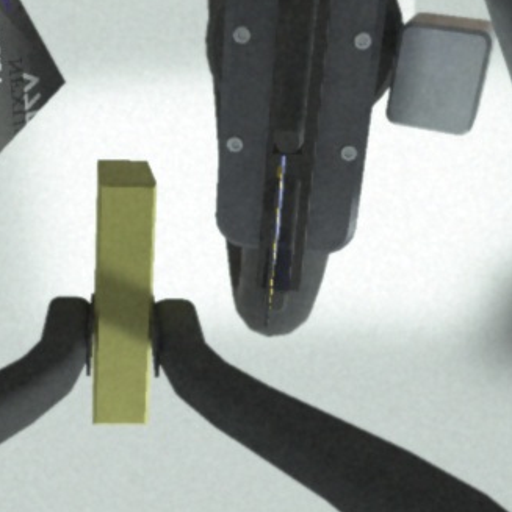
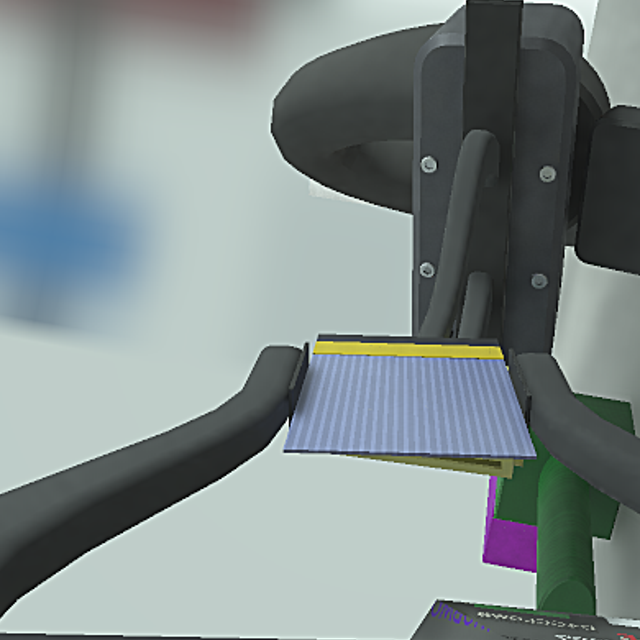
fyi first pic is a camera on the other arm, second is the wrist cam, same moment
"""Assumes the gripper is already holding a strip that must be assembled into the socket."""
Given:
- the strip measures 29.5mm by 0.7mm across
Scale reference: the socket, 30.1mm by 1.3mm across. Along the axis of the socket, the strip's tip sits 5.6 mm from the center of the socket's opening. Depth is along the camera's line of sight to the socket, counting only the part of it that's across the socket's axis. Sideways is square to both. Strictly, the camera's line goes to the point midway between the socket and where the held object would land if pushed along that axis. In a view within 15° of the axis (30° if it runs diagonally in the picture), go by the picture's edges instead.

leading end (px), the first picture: [271, 259]
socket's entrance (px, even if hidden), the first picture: [118, 258]
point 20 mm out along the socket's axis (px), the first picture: [114, 231]
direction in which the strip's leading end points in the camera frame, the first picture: [-0.20, 0.42, -0.88]
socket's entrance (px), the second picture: [420, 454]
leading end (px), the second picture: [408, 338]
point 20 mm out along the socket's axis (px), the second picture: [396, 530]
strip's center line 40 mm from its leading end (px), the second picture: [409, 438]
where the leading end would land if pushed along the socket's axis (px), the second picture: [415, 321]
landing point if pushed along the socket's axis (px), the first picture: [278, 267]
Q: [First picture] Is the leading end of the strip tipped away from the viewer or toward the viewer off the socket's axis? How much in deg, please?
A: away, 5°
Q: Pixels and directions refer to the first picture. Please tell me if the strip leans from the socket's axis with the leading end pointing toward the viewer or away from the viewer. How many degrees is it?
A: away, 5°
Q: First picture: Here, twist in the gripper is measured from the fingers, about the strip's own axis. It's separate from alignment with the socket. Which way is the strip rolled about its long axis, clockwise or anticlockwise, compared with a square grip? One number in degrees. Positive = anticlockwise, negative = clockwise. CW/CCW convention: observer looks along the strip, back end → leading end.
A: 0
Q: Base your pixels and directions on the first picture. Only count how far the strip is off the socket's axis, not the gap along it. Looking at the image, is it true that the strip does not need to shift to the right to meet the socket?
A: Yes
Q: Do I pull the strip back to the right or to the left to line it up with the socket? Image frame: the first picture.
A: left
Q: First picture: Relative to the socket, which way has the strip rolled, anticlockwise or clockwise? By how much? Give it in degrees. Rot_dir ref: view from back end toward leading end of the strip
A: clockwise, 1°
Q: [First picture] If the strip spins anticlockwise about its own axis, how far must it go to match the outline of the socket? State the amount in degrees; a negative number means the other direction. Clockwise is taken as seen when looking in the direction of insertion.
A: 1
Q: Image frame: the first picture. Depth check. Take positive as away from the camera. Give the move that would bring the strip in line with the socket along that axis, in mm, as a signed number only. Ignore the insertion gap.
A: -14
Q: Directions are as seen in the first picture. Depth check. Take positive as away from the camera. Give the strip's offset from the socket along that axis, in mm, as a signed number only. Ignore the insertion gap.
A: +14
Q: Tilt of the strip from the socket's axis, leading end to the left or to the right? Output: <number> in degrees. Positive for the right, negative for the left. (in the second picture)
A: -8
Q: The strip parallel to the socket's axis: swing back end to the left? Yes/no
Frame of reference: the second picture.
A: yes
